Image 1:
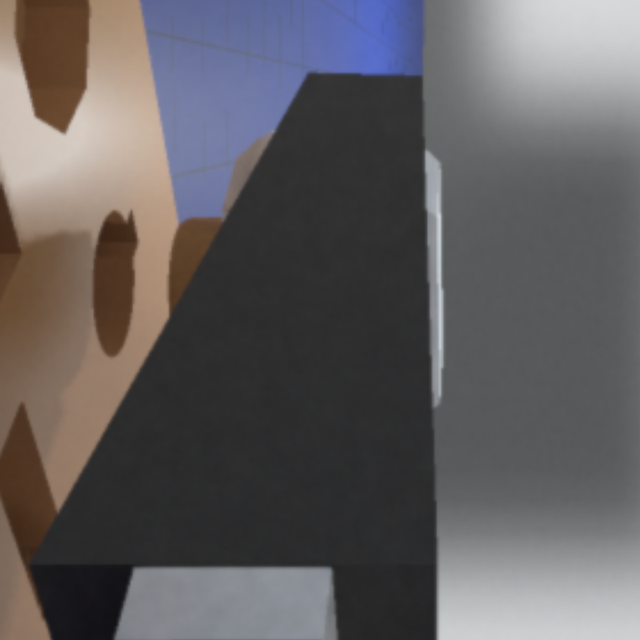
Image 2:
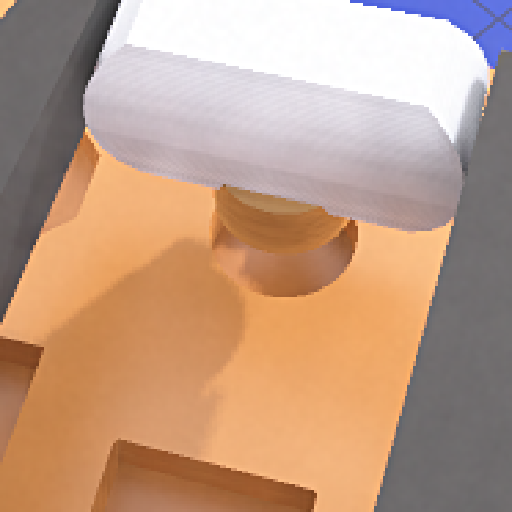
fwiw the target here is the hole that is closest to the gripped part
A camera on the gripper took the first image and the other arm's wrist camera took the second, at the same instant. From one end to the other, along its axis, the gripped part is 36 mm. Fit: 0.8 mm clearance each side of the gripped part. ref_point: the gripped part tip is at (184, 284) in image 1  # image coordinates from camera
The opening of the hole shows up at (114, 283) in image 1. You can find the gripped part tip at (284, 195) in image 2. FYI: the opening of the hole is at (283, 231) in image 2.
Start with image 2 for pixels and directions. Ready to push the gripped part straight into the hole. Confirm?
Yes. It's lined up and straight, so push it straight in.
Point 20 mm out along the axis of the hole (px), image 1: (260, 285)
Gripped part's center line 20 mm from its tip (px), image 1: (328, 285)
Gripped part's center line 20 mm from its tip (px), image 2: (286, 110)
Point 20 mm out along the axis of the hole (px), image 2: (285, 152)
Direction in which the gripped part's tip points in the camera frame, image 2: [0.03, 0.56, 0.83]
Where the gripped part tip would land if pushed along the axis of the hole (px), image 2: (283, 231)
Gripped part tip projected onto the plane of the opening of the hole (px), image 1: (114, 284)
